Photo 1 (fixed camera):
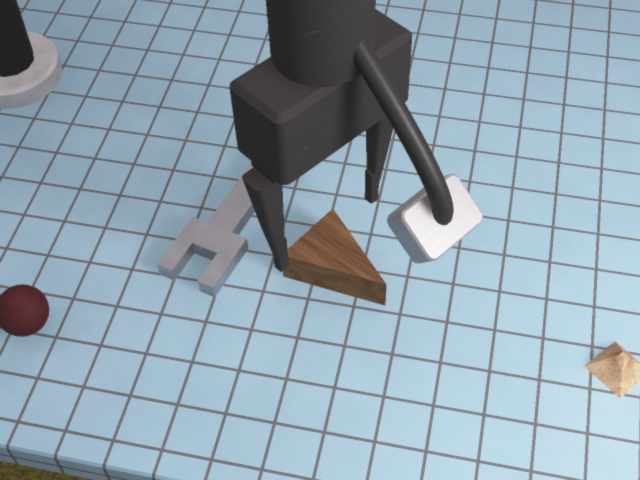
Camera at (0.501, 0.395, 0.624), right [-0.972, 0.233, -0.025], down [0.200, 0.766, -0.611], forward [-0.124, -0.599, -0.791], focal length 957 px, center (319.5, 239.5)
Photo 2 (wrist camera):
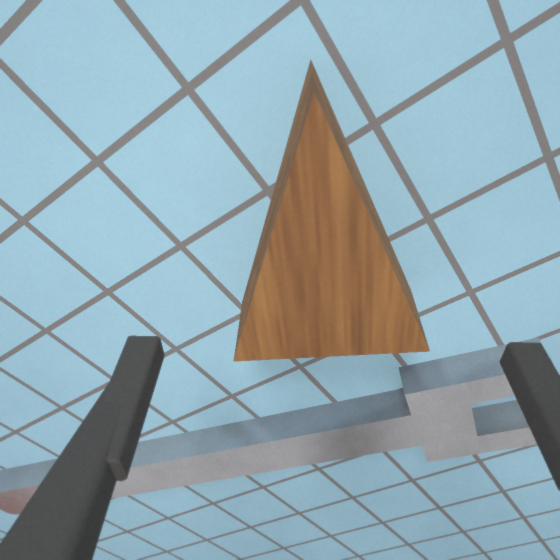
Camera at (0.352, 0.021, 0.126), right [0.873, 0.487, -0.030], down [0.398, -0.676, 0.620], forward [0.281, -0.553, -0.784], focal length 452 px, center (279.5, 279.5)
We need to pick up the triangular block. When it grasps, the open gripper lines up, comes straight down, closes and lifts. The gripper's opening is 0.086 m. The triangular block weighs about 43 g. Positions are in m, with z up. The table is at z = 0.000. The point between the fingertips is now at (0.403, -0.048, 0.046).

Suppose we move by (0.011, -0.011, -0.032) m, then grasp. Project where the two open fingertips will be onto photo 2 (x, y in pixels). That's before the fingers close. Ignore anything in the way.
(204, 306) and (464, 310)

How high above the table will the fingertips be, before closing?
0.014 m

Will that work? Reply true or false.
true
